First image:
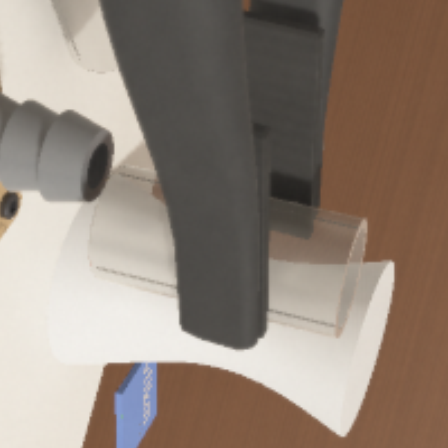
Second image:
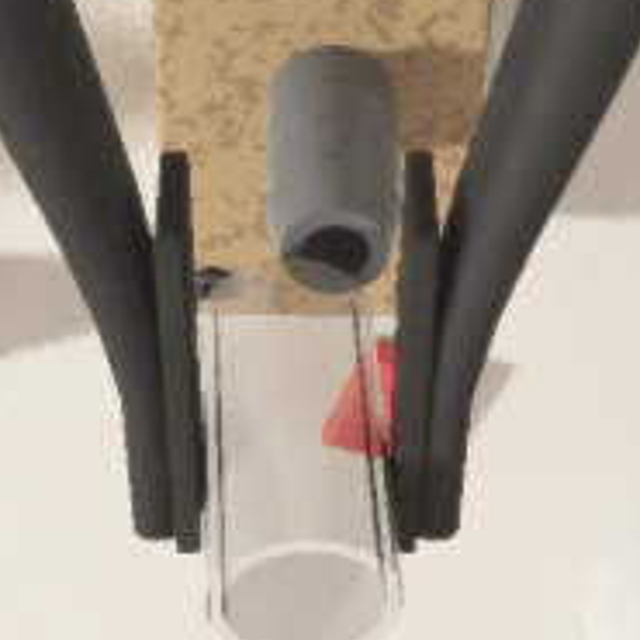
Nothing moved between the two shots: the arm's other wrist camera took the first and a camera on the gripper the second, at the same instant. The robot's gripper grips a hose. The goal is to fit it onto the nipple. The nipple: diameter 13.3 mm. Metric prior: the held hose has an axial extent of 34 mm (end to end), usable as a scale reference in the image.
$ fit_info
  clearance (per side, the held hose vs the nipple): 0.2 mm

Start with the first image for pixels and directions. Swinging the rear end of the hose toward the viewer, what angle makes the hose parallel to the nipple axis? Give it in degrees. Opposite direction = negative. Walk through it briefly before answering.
Leading end at (111, 221)
30 mm back along its center line: (320, 271)
If it were straight, that would be at (316, 279)
The difference has a component of 1.3 px away from the viewer
At about 1.36 px/mm, that's 1.3 / 1.36 = 1.0 mm
Its rear end leans asin(1.0 / 30) = 2° that way, so its leading end points toward the viewer
Answer: 2
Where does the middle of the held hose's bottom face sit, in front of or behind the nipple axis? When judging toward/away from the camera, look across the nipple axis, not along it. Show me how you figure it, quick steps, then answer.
The first image: leading end at (111, 221), nipple at (97, 166)
The second image: leading end at (286, 321), nipple at (335, 252)
Let g be the gap along the axis, d the offset away from the first image's camera, and s the offset downward in the first image
s ≈ 7.0 mm
In the first image it looks 3.8 mm out along the axis: 0.93 g + 0.37 d - 0.01 s = 3.8
In the second image it looks -4.8 mm across the axis (right is positive): 0.63 d - 0.77 s = -4.8
Solving: g = 3.8 mm, d = 0.9 mm
Answer: behind
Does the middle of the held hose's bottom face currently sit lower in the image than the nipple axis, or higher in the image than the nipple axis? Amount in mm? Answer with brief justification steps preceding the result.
Leading end at (111, 221), nipple at (97, 166)
Gap along the axis ≈ 3.8 mm
Pushed straight on, it lands at (86, 214)
Its miss has a component of 50.0 px toward the bottom of the picture
Scale that way ≈ 7.19 px/mm
Offset = 50.0 / 7.19 = 7.0 mm
Answer: lower, 7.0 mm
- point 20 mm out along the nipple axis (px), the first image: (232, 202)
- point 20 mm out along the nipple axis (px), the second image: (338, 403)
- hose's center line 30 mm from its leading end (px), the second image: (302, 564)
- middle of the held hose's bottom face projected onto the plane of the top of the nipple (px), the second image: (286, 294)
